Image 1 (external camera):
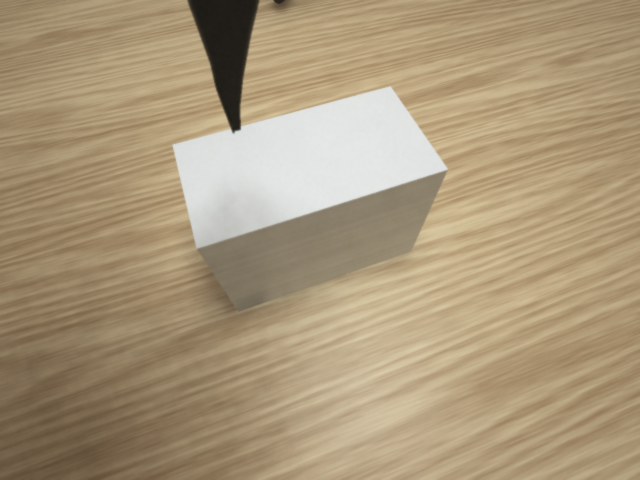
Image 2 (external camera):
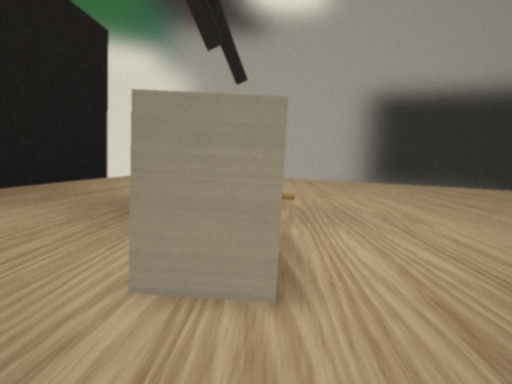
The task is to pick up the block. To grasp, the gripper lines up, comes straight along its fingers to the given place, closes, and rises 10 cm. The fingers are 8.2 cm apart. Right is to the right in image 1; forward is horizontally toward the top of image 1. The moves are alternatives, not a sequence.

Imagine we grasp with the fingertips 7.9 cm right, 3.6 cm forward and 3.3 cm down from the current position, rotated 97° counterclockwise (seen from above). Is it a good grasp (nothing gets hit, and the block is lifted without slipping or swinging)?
No

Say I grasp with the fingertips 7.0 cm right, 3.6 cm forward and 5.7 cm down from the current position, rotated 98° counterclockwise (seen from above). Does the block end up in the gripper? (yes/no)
yes

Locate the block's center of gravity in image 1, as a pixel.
(309, 206)

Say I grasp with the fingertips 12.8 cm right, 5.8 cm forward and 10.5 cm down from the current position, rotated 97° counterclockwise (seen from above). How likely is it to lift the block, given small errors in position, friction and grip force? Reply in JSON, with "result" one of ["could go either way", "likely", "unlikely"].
{"result": "unlikely"}

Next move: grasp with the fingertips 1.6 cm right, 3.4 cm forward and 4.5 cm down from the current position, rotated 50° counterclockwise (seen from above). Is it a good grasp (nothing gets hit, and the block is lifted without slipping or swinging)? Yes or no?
No

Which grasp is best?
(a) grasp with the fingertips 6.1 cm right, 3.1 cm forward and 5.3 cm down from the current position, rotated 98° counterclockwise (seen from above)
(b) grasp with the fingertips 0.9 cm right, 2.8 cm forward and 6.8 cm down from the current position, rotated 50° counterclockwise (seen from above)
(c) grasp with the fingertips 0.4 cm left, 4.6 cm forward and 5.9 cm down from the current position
(a)

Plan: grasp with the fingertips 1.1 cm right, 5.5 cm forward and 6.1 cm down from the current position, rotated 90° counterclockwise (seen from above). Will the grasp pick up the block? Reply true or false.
false

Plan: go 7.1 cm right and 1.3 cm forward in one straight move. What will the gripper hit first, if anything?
Nothing

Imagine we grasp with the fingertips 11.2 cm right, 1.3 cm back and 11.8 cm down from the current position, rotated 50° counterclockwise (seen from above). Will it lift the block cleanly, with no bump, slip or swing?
No.
